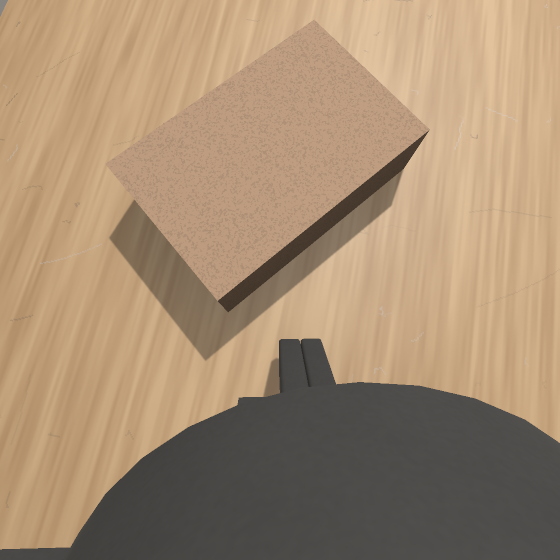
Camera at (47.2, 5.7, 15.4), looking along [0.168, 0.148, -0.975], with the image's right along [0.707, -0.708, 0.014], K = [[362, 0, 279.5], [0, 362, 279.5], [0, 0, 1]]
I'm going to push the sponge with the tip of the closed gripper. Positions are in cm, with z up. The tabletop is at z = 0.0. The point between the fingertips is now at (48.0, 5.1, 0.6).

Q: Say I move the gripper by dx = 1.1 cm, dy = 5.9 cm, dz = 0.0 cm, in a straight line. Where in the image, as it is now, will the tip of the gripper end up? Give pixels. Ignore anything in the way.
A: (220, 238)

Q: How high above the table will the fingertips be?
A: 0.6 cm

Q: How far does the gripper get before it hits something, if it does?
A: About 2.4 cm
